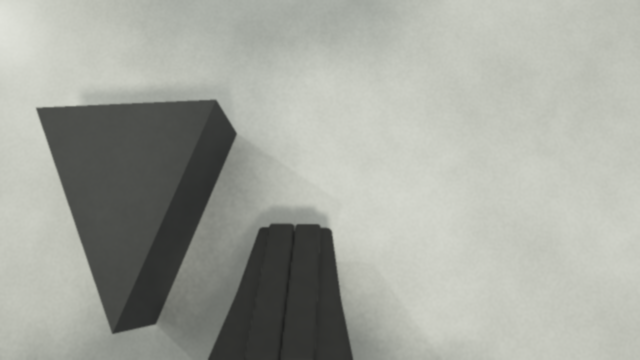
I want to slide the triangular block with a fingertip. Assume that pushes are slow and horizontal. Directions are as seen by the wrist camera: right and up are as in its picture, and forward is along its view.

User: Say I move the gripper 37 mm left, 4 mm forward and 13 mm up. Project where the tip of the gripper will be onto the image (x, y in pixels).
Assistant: (161, 194)

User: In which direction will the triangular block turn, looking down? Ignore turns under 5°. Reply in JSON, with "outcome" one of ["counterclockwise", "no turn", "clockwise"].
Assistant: {"outcome": "no turn"}
